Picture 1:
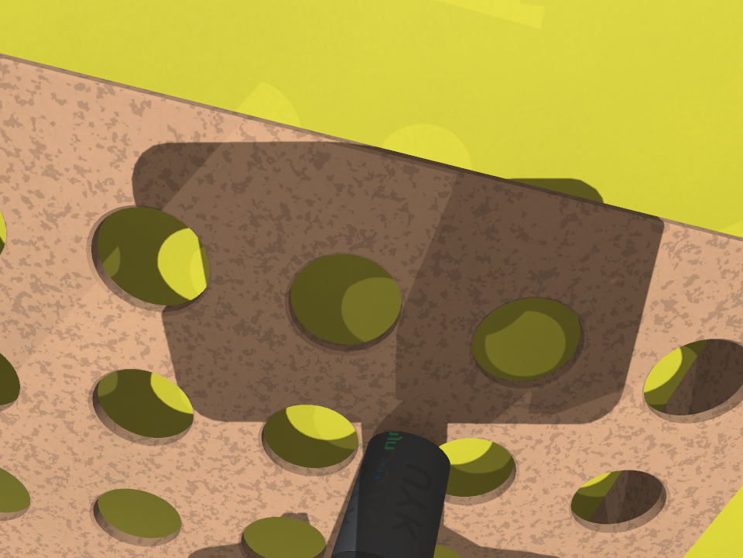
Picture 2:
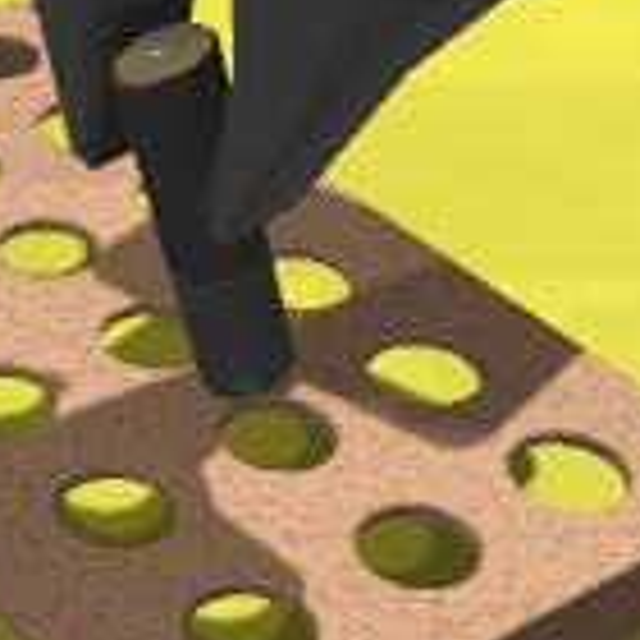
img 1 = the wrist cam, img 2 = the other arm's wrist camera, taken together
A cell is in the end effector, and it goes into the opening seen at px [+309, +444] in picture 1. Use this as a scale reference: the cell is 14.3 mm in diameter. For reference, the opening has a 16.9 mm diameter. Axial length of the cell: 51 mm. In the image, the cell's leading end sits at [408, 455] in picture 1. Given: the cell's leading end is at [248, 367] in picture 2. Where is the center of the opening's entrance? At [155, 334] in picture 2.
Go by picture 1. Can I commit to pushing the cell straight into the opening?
Not yet. Tilt the cell's tail end 14° right and 13° to the near side, pivoting on its tip. Move the cell 17.0 mm left and 1.1 mm to the far side. Then push it straight in.
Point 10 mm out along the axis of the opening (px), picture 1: [301, 491]
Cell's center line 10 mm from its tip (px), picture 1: [394, 511]
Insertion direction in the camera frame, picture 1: [0.03, -0.48, 0.88]
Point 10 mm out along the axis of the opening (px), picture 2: [160, 276]
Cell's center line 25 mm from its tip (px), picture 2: [208, 221]
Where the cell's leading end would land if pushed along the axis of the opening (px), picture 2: [246, 380]
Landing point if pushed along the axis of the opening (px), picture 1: [408, 445]
